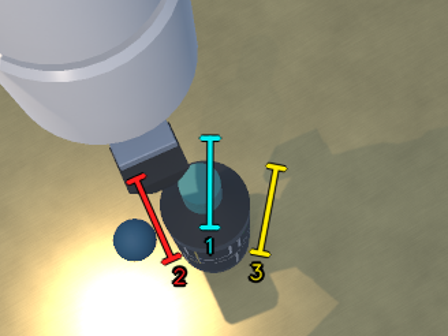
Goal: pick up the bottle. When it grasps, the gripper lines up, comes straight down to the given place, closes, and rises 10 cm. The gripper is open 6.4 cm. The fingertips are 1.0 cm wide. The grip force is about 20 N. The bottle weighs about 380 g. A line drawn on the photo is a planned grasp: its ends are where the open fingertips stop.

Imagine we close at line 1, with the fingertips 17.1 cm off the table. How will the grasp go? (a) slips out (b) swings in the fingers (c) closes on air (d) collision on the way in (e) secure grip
e
